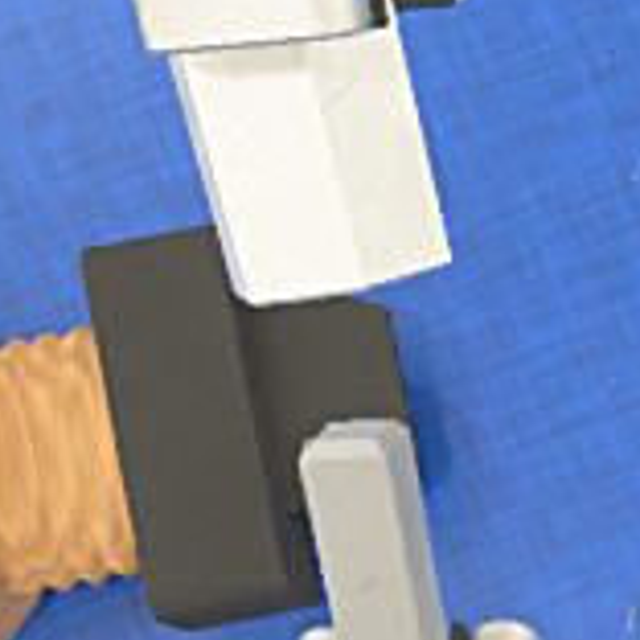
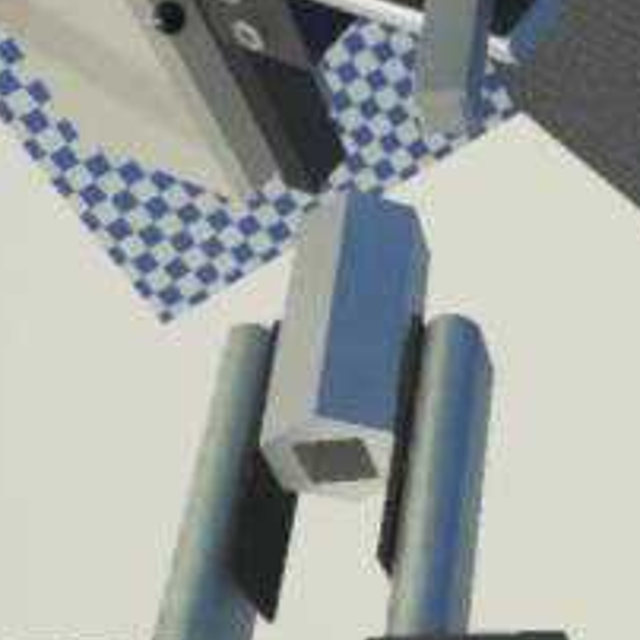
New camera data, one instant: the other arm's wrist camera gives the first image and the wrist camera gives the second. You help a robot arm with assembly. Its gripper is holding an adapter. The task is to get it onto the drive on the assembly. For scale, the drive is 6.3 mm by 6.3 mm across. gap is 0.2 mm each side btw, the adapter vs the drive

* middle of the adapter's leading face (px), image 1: [343, 282]
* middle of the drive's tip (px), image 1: [352, 430]
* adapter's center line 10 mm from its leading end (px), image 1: [300, 114]
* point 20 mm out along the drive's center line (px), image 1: [292, 132]
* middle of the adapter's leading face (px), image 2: [366, 234]
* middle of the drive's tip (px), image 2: [444, 119]
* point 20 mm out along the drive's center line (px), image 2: [424, 261]
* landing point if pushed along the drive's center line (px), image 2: [381, 151]
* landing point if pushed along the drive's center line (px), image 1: [379, 466]
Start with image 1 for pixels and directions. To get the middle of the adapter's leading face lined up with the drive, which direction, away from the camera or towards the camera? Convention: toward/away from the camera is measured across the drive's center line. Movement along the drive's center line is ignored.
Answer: away
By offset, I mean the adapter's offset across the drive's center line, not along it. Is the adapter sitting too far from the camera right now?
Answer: No
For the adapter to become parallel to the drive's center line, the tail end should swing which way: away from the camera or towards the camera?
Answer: towards
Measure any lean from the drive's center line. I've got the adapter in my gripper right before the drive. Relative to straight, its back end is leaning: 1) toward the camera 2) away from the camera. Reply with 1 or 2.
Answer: 2
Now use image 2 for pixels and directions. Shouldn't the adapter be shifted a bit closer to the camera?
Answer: Yes
